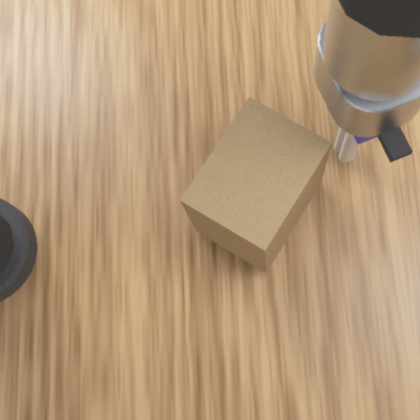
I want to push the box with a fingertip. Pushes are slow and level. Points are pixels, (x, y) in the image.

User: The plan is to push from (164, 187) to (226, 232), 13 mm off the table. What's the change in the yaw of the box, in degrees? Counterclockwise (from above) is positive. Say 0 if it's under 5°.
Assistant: 36

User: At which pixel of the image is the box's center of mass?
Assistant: (258, 191)

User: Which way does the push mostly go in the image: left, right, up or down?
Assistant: right
